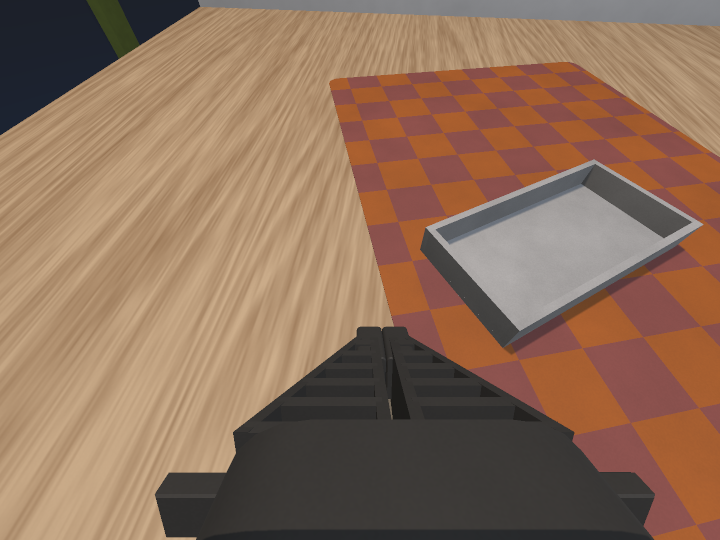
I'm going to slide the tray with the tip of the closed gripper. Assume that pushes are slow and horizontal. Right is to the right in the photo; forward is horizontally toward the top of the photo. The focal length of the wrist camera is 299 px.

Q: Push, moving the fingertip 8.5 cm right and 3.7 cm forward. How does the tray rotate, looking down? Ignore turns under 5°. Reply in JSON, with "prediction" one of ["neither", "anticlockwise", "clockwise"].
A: {"prediction": "anticlockwise"}

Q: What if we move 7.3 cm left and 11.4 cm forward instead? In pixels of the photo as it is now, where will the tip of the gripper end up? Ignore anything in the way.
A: [267, 185]

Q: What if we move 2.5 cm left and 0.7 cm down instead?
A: [327, 350]

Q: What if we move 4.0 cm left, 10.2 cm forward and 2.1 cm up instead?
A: [309, 169]
